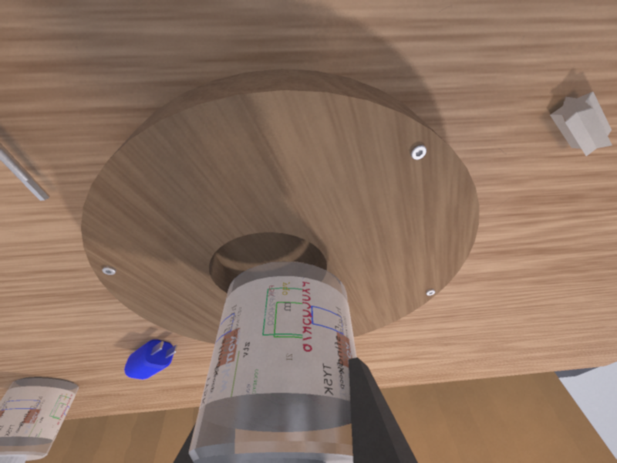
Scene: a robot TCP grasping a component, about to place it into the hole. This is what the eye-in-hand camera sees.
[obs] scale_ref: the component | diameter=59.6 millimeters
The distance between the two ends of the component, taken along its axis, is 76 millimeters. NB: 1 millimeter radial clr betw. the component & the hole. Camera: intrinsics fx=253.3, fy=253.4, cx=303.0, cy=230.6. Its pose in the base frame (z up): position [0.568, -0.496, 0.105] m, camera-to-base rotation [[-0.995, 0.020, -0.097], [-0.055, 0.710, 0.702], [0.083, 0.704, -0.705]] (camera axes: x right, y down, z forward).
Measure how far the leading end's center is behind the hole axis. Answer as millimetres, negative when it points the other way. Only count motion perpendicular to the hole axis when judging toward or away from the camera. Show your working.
Leading end at (287, 296), hole at (269, 273)
Gap along the axis ≈ 11.9 mm
Pushed straight in, it lands at (287, 277)
Its miss has a component of 4.5 px away from the viewer
Scale that way ≈ 1.09 px/mm
Offset = 4.5 / 1.09 = 4.1 mm
Answer: +4.1

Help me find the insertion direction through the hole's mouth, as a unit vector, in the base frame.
[0.00, 0.00, -1.00]

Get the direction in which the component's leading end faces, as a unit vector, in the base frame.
[-0.08, 0.03, -1.00]

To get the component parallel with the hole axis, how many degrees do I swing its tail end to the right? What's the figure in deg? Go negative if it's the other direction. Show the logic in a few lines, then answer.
Leading end at (287, 296)
50 mm back along its center line: (283, 414)
If it were straight, that would be at (293, 414)
The difference has a component of 10.2 px to the left
At about 2.69 px/mm, that's 10.2 / 2.69 = 3.8 mm
Its tail end leans asin(3.8 / 50) = 4° that way, so its leading end points to the right
Answer: +4

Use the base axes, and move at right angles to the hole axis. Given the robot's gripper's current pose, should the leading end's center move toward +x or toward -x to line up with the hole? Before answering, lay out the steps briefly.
Move to the right ≈ -9.3 mm, along [-1.00, 0.01, 0.00]
Move away from the viewer ≈ -4.2 mm, along [0.01, 1.00, 0.00]
x: -9.3 × -1.0 + -4.2 × 0.01 = 9.3 mm
Answer: +x

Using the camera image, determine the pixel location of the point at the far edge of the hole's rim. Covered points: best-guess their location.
(271, 302)

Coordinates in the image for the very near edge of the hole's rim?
(267, 232)

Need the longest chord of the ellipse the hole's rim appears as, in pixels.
118 px

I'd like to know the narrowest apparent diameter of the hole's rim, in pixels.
70 px

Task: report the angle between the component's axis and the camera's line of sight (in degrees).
58°

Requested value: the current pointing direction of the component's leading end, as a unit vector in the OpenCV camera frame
[-0.01, -0.68, 0.73]

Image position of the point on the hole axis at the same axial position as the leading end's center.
(269, 292)

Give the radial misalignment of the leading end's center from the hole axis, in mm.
10.2 mm
